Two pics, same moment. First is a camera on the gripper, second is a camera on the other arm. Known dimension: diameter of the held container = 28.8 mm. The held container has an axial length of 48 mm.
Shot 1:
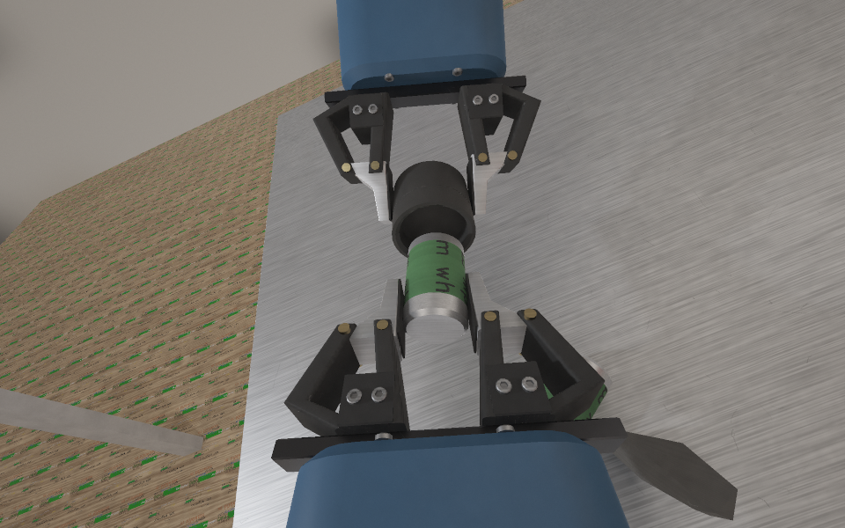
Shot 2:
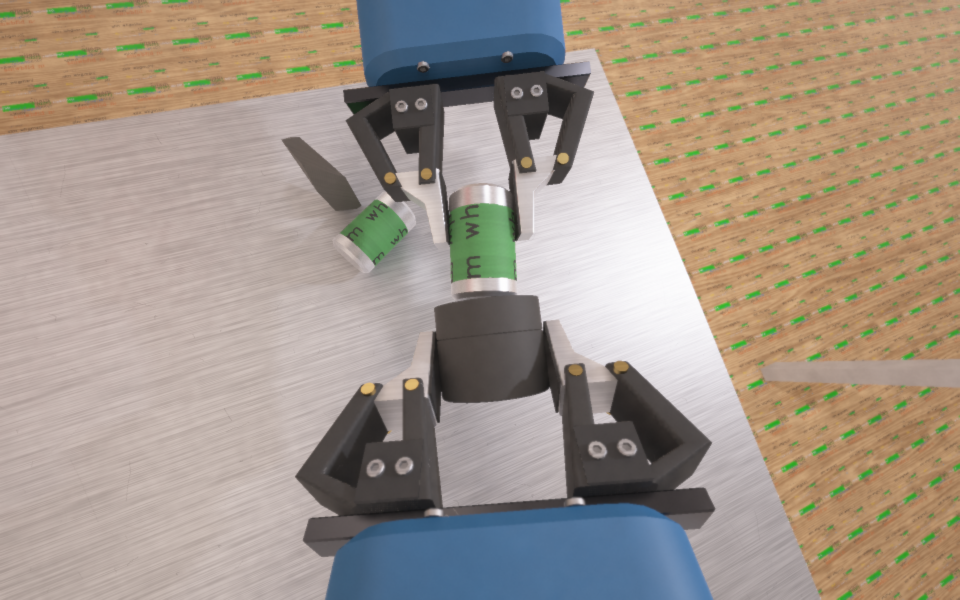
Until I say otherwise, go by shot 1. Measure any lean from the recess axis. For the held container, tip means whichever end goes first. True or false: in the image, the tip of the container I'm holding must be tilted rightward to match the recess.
False

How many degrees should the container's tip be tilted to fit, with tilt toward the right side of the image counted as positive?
-4.2°

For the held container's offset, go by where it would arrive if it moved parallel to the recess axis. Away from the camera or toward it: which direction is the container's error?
Away from the camera.
